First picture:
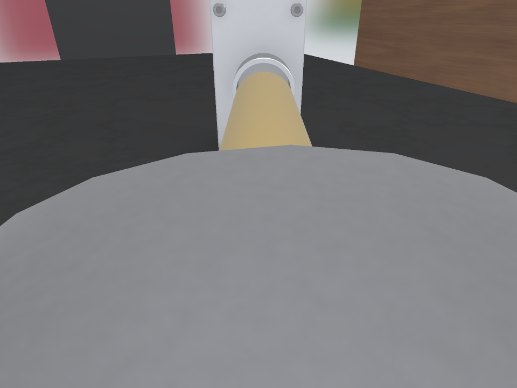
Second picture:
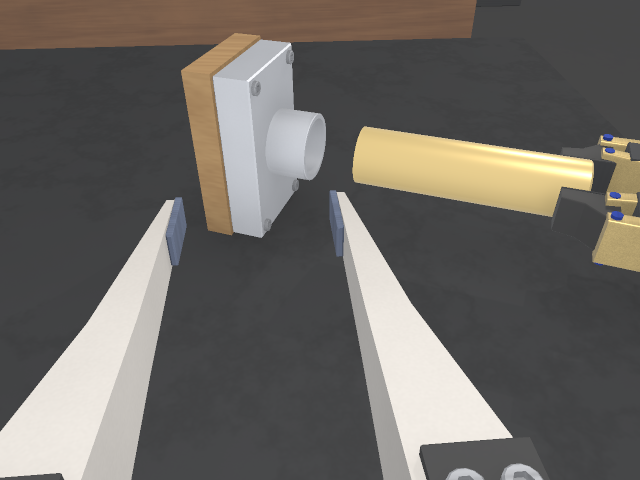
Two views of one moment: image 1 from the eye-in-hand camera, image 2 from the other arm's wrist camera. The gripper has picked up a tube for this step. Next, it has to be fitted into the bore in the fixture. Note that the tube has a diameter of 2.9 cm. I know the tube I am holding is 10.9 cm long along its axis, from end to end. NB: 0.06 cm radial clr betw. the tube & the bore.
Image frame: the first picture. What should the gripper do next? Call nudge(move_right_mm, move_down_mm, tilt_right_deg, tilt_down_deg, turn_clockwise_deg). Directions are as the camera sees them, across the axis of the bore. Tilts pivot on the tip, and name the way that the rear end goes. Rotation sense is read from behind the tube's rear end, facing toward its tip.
nudge(0.0, 0.0, 0, 0, 0)
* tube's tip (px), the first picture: (263, 102)
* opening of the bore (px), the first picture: (263, 91)
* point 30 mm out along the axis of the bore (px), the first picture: (264, 105)
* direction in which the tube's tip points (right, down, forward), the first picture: [0.00, -0.49, 0.87]
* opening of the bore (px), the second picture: (315, 147)
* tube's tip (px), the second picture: (360, 154)
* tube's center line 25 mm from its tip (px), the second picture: (408, 162)
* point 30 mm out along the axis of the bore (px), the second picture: (370, 156)
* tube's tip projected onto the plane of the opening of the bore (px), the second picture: (315, 147)
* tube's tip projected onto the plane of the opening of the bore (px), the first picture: (263, 91)
